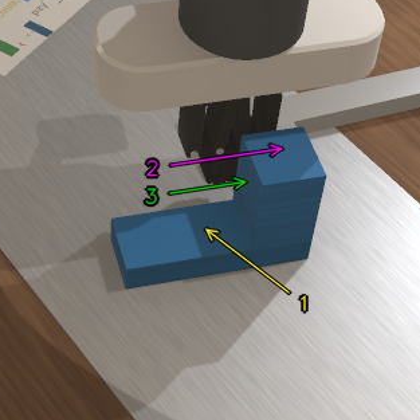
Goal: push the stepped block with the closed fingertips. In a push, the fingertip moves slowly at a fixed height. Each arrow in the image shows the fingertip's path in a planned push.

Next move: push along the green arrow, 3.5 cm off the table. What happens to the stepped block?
It slides, and turns clockwise by about 15° (seen from above).
